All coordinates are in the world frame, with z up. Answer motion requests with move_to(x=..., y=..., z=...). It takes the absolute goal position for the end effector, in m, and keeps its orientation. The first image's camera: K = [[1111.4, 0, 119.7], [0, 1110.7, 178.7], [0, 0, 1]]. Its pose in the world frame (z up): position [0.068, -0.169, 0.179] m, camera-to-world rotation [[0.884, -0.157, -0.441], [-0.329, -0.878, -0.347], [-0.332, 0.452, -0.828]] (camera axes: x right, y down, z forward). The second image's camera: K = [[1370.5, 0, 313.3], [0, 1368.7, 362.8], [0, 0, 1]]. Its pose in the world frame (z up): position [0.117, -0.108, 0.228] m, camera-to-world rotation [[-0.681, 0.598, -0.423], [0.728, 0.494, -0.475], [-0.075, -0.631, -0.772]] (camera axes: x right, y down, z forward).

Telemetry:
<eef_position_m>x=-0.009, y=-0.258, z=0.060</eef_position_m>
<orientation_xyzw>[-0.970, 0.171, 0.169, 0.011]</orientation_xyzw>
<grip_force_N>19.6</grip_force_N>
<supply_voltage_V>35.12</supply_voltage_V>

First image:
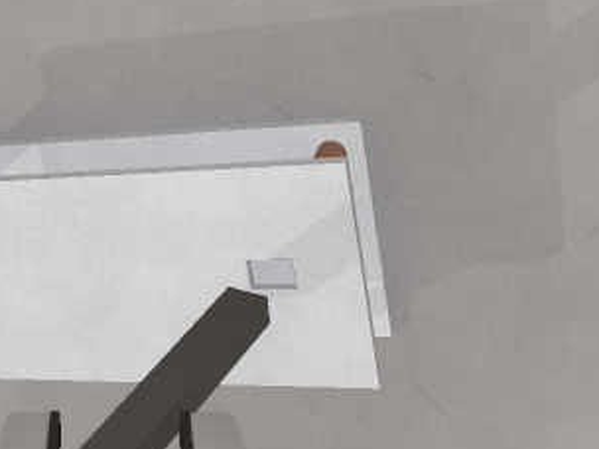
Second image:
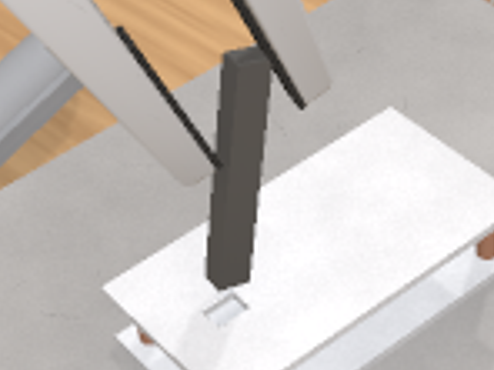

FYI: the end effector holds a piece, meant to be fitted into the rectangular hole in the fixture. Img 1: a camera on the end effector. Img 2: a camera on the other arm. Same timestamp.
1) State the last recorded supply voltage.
35.12 V

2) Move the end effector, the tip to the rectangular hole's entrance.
move_to(x=-0.005, y=-0.255, z=0.058)
